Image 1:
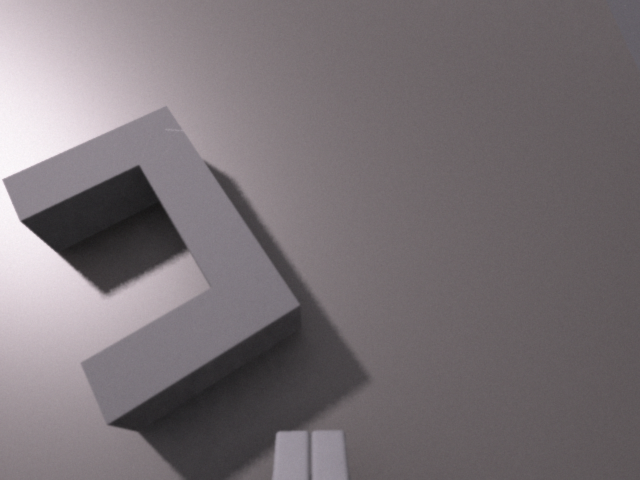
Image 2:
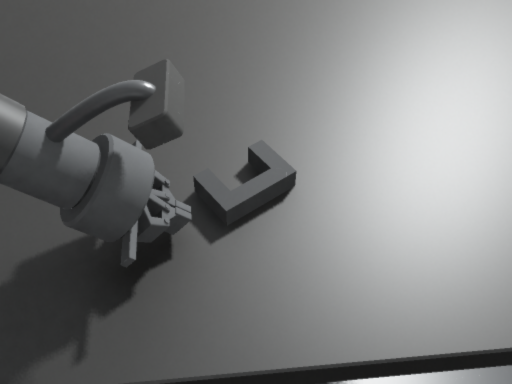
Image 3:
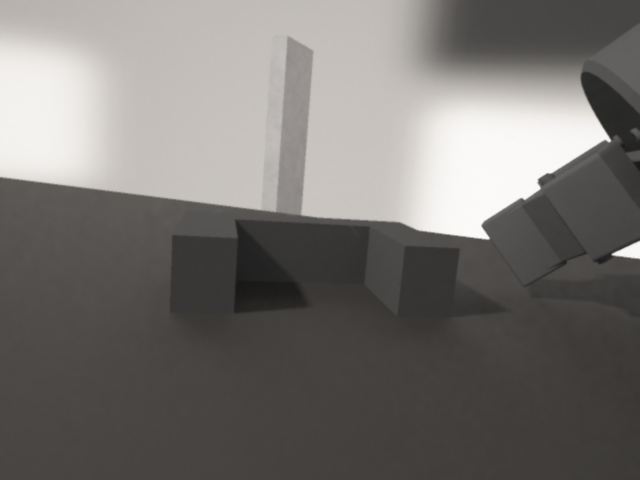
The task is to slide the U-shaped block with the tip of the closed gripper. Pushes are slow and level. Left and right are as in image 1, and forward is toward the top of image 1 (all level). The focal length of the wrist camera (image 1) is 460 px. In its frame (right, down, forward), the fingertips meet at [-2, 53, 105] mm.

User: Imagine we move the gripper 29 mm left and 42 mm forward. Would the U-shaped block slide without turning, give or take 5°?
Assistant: Yes
